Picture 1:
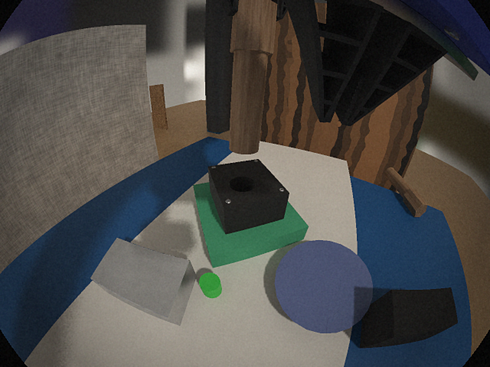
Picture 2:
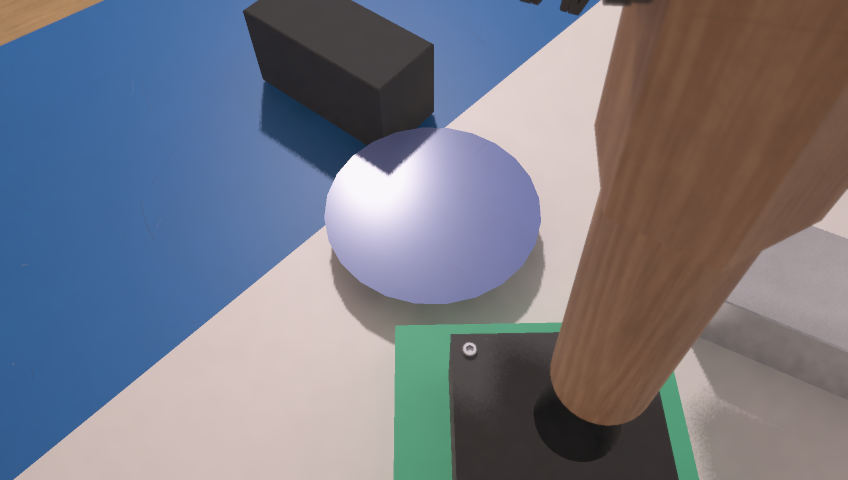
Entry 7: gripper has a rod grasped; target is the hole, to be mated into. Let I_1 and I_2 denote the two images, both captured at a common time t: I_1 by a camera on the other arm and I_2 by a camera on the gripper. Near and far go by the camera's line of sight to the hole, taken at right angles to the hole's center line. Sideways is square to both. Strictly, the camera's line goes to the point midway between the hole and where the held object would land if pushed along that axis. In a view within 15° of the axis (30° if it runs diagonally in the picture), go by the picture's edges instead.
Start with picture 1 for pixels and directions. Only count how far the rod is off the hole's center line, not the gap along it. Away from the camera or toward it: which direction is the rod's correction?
Toward the camera.
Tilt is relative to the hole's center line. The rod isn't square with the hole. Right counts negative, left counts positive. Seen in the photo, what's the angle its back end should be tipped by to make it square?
2°
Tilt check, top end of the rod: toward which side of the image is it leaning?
Right
